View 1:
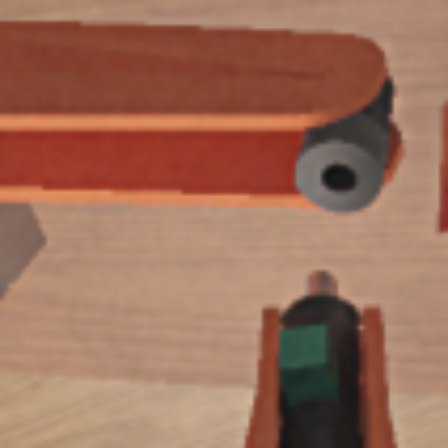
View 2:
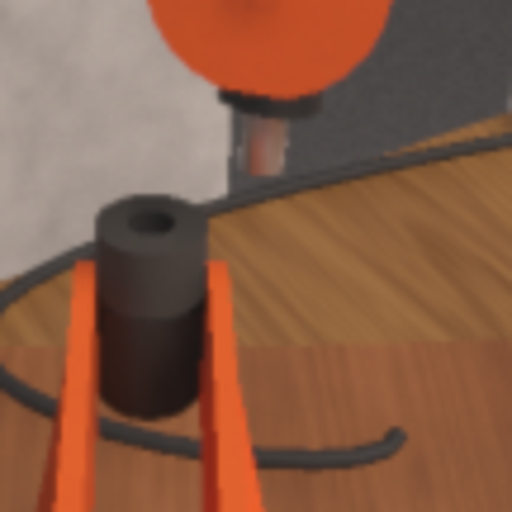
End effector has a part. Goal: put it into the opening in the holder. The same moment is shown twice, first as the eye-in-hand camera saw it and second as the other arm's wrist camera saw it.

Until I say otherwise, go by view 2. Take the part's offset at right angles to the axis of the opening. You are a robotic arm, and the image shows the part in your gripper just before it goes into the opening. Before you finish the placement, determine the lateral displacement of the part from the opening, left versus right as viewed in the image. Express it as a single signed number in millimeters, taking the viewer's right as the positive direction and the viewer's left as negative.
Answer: +11.4 mm
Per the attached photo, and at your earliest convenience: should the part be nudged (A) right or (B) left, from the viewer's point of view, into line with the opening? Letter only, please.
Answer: B
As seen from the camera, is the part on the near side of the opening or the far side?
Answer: near
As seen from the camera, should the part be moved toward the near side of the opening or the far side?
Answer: far
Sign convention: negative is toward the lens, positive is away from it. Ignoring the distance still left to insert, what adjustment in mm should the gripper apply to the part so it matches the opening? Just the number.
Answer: 3.0
